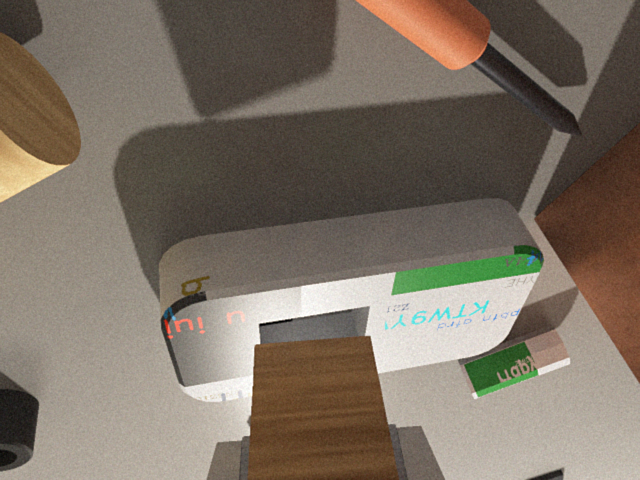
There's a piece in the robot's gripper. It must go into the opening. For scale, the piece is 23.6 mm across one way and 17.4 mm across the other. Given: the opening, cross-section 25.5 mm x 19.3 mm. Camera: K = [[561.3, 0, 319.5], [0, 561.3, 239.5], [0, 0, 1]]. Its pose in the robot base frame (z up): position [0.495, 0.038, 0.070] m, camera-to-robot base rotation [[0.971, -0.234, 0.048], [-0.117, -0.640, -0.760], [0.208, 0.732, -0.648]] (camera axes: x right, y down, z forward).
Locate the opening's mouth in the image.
(314, 337)
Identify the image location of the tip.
(314, 365)
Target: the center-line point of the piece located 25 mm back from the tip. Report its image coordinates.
(322, 470)
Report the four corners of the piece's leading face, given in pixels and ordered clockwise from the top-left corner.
(261, 344), (363, 336), (364, 386), (268, 393)
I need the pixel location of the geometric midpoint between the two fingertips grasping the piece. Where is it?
(320, 453)
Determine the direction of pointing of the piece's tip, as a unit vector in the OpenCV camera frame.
[-0.06, -0.55, 0.83]
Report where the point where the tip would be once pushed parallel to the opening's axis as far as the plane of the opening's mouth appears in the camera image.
(304, 322)
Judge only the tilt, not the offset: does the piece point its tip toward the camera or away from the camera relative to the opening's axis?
Away
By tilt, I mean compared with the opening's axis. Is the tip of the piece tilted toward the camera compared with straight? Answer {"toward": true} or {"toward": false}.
{"toward": false}
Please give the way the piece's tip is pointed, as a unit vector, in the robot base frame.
[0.11, -0.27, -0.96]
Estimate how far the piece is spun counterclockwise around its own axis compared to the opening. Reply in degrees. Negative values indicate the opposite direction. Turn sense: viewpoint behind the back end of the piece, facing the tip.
2
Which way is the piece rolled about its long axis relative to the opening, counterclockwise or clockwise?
Counterclockwise
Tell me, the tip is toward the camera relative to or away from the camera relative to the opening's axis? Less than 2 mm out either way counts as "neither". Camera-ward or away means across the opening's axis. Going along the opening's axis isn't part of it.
Toward
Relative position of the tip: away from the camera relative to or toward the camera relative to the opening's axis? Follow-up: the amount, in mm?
Toward, 7.2 mm
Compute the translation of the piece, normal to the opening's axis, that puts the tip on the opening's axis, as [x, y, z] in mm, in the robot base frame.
[1.3, -7.2, 0.0]
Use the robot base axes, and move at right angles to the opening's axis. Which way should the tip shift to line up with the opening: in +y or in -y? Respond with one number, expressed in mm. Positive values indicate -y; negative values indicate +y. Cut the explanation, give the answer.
7.2
